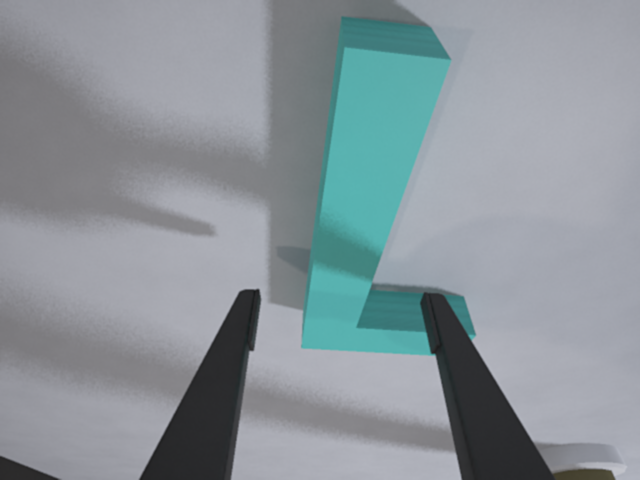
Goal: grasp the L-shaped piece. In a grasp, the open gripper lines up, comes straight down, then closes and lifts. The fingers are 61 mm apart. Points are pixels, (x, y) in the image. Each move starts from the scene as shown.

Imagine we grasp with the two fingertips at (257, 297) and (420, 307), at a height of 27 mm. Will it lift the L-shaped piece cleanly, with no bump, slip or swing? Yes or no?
No

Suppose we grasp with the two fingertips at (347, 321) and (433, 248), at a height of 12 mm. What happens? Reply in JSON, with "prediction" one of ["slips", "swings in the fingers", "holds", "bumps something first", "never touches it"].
{"prediction": "bumps something first"}

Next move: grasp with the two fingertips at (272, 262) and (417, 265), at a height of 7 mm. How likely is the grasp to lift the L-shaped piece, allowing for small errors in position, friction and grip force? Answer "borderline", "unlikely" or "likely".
likely

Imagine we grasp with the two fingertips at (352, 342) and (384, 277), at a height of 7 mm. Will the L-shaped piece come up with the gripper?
Yes.

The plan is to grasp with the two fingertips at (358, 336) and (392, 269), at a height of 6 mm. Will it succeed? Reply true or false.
true

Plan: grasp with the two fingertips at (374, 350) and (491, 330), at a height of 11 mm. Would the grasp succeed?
No.

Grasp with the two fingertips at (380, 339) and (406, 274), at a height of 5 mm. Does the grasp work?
Yes.

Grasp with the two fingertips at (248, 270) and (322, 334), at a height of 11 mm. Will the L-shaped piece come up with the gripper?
No

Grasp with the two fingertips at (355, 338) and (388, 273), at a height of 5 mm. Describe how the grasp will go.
It's held firmly, and lifts cleanly.

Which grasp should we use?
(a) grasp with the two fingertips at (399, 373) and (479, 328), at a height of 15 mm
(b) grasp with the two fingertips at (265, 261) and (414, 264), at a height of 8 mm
(b)
